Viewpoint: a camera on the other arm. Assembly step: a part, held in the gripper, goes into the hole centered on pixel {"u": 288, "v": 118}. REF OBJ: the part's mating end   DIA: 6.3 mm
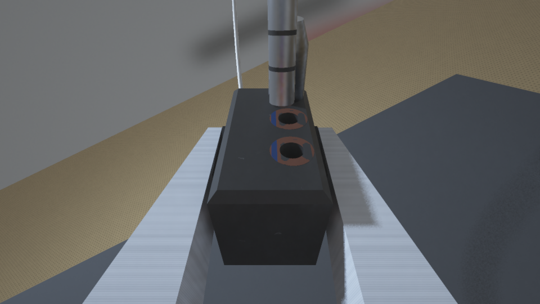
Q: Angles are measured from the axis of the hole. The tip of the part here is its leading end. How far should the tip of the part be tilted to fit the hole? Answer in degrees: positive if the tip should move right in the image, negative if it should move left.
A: -2°

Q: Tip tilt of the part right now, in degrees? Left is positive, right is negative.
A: -2°

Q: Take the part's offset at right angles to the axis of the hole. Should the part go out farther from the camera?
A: Yes

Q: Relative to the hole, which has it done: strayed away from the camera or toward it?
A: toward

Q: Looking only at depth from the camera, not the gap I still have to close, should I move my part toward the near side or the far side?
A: Toward the far side.

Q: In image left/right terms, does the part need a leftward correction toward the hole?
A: No

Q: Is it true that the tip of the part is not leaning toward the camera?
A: No

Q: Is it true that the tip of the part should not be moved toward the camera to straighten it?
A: Yes

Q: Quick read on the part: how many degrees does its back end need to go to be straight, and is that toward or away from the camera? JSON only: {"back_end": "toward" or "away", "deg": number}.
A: {"back_end": "toward", "deg": 10}
